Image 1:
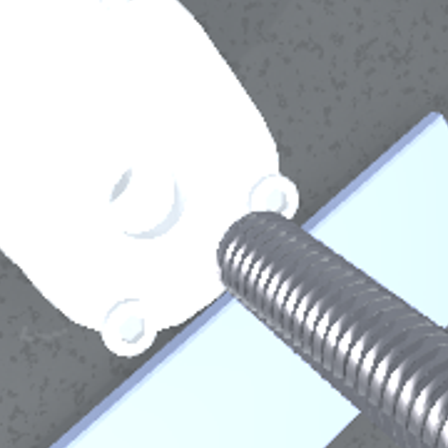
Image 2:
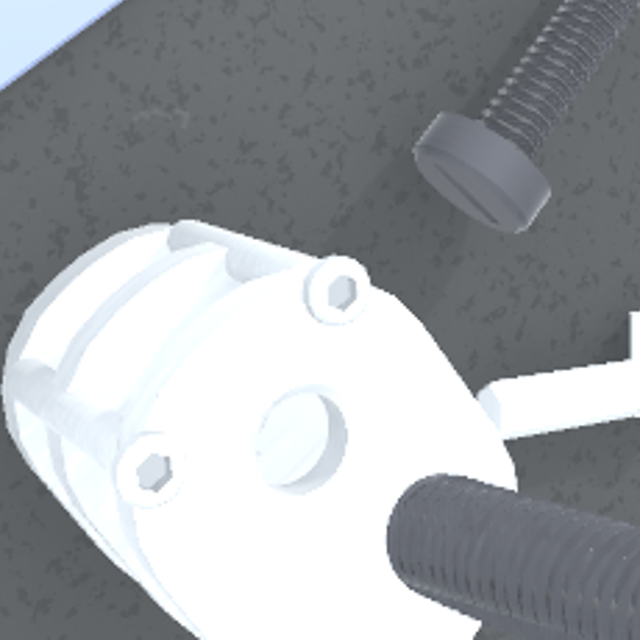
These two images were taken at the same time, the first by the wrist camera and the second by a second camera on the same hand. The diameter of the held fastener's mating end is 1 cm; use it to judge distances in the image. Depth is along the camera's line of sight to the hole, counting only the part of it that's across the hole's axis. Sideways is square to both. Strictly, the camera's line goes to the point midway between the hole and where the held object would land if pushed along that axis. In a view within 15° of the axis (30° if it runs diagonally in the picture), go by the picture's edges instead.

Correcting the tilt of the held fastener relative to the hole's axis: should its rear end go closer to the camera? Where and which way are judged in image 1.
Yes
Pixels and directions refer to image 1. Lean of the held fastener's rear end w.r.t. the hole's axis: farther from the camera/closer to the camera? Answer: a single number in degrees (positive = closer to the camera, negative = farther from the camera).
-6.3
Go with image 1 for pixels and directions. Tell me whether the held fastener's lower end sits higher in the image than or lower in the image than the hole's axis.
Higher
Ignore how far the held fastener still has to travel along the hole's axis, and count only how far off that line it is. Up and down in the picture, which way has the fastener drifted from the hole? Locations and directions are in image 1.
Up
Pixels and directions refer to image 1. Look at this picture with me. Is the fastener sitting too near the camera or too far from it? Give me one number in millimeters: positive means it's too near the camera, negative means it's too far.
-1.4 mm
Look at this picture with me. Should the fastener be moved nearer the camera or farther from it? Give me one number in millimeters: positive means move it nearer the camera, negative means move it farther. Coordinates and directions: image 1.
+1.4 mm
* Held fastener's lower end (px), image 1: [254, 252]
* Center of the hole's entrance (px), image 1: [152, 202]
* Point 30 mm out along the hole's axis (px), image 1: [246, 258]
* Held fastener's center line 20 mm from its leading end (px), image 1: [351, 329]
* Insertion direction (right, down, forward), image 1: [-0.48, -0.03, 0.87]
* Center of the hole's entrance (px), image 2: [307, 447]
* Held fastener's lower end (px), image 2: [435, 532]
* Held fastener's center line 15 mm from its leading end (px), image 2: [527, 565]
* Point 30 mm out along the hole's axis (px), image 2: [463, 534]
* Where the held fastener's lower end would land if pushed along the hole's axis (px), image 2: [292, 450]
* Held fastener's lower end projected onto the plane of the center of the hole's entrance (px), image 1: [164, 201]
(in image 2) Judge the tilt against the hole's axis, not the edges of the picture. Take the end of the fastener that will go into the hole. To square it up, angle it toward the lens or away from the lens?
Toward the lens
